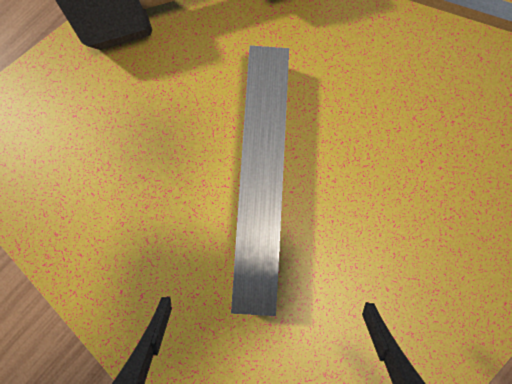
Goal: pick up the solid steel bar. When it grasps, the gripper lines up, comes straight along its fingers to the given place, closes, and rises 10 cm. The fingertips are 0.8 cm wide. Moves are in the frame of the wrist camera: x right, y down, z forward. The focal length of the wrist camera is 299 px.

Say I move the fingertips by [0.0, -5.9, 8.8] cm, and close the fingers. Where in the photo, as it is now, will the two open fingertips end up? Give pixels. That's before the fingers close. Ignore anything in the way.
[205, 177] and [319, 181]

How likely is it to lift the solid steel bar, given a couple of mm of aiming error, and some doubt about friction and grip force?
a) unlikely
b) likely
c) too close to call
b
